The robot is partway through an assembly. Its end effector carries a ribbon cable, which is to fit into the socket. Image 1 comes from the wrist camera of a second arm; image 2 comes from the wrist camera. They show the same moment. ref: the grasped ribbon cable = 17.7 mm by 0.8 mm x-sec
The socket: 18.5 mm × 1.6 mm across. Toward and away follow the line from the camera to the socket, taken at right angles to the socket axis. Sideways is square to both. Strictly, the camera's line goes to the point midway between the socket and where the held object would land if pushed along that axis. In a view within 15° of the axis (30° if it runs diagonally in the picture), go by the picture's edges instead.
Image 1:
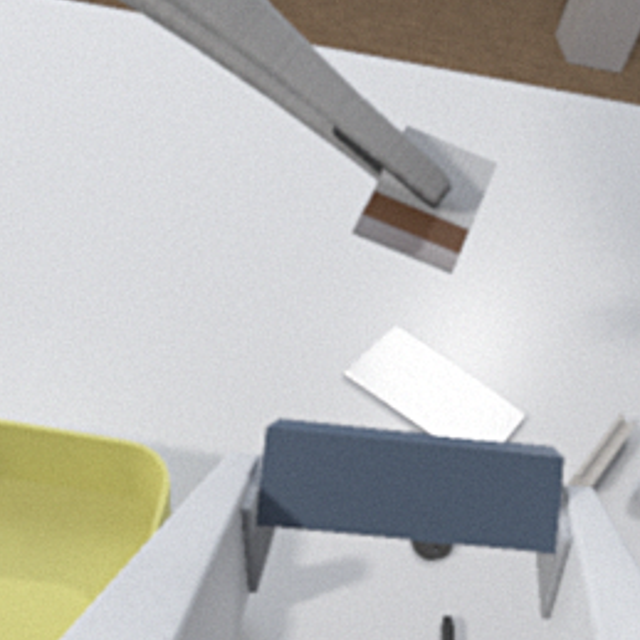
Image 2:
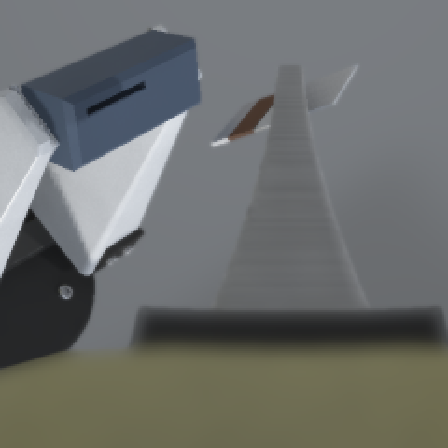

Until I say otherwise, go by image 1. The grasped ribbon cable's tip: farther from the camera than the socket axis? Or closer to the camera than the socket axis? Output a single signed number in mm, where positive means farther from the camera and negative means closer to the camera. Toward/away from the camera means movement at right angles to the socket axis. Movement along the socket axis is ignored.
0

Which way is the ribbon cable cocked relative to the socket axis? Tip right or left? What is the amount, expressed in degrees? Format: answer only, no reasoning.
15 deg left

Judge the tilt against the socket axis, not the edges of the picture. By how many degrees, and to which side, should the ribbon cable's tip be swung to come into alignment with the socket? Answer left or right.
15 degrees, right

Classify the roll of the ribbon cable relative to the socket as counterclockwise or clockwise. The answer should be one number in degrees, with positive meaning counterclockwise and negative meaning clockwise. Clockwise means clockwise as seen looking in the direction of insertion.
+5

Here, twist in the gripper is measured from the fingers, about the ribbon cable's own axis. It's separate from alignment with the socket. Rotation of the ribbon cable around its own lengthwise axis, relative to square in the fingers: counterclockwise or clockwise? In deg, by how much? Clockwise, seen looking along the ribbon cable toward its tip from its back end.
1 deg counterclockwise

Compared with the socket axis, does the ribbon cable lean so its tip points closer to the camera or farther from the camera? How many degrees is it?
25 deg closer

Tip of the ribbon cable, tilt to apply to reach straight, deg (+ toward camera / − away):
-25°

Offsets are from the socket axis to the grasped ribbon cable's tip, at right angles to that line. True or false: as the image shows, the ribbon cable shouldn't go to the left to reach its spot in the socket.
False

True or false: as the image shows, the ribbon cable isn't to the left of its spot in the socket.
True
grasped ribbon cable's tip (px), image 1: [402, 252]
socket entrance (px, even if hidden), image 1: [371, 433]
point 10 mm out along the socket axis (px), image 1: [378, 372]
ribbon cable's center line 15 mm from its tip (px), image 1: [430, 191]
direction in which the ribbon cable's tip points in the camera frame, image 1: [-0.29, 0.84, -0.46]
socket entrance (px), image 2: [117, 97]
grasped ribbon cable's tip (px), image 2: [228, 124]
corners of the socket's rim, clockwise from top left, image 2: [87, 108], [145, 81], [146, 87], [88, 115]
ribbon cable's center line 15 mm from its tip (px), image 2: [290, 103]
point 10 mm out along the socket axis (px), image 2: [150, 107]
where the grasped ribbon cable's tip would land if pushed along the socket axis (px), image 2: [124, 95]
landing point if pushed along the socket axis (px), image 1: [384, 434]
